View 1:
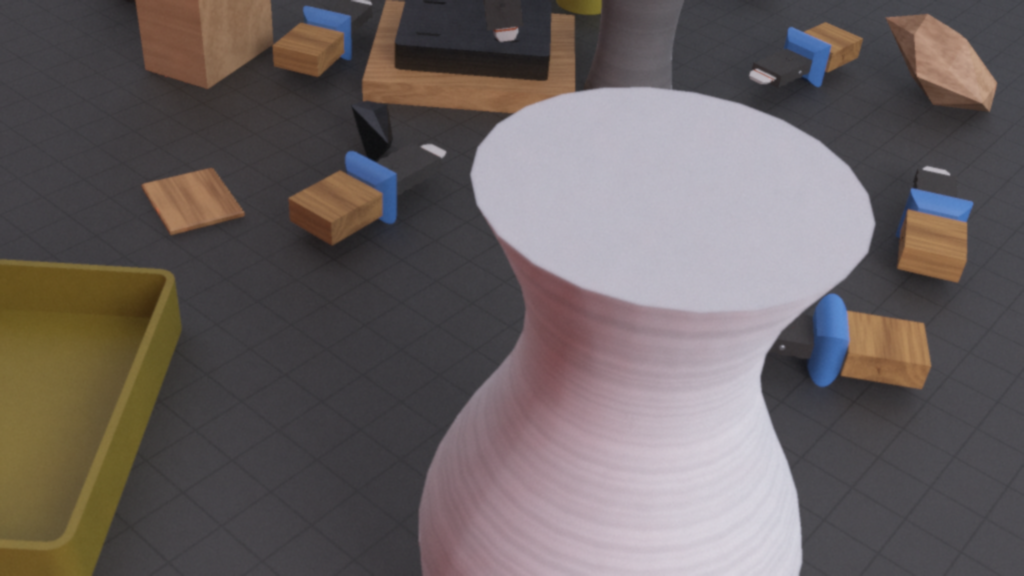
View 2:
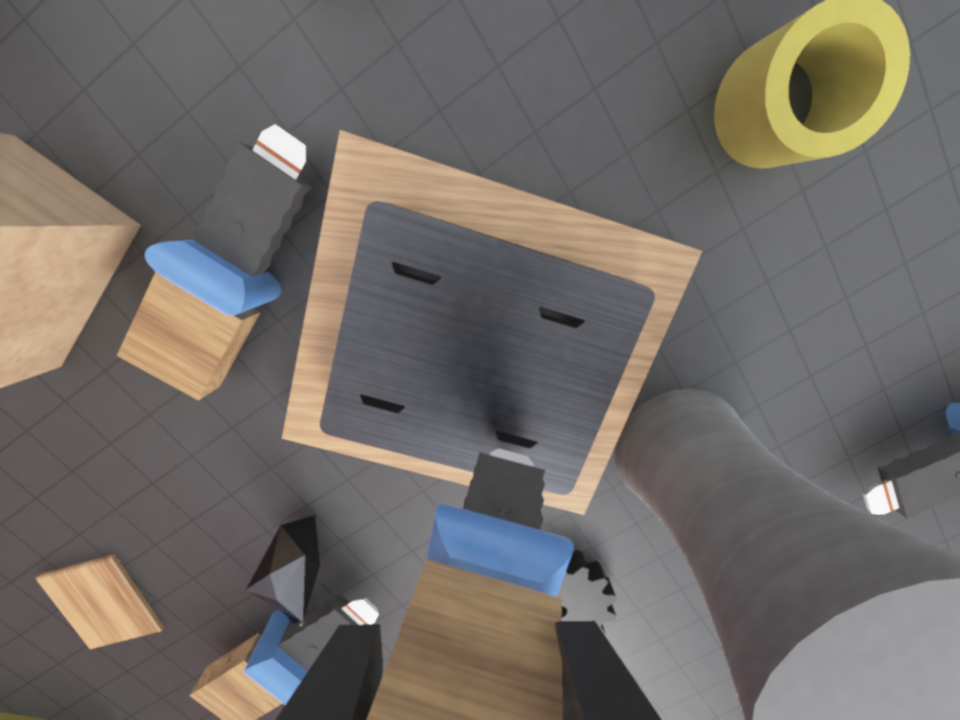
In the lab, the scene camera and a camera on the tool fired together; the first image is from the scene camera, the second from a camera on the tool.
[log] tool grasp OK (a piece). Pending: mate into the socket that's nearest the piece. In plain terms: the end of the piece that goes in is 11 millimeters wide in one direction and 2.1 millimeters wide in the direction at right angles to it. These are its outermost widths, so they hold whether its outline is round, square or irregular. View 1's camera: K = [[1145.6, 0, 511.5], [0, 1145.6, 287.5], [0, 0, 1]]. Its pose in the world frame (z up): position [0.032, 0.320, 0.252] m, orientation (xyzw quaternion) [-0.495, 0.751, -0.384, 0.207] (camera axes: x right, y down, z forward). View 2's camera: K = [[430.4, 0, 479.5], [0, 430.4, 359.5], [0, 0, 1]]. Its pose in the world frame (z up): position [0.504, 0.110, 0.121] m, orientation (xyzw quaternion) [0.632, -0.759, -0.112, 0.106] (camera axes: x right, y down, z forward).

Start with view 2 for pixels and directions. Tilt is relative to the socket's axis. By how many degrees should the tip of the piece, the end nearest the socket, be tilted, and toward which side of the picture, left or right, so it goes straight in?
11° to the left
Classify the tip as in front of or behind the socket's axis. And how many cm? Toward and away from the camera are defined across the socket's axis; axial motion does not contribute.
behind, 0.28 cm
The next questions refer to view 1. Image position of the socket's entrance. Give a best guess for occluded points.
[506, 40]
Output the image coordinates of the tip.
[506, 39]
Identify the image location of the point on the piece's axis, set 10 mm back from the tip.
[504, 19]
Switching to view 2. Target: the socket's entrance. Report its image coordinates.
[515, 440]
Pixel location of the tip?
[512, 454]
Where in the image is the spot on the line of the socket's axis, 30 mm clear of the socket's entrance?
[531, 516]
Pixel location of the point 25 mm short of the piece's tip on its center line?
[500, 521]
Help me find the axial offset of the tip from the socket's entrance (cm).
0.19 cm
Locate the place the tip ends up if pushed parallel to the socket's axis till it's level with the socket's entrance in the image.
[511, 450]
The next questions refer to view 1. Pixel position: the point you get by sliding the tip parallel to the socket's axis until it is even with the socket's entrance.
[506, 43]
